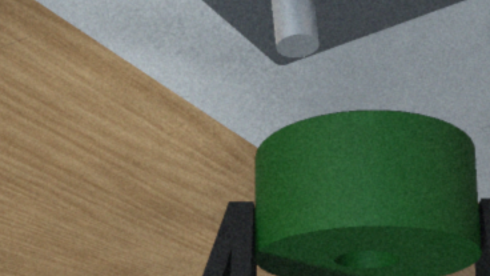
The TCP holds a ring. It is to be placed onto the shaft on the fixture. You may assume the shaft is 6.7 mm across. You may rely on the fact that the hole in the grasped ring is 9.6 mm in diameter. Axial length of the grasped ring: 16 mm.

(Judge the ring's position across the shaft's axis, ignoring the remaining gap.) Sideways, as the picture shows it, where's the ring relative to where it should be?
Too far right

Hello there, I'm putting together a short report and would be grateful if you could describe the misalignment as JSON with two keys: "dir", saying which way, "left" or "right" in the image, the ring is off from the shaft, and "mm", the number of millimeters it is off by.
{"dir": "right", "mm": 8}

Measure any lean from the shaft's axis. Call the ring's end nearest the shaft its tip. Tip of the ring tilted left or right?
Right

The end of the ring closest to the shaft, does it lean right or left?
It leans right.
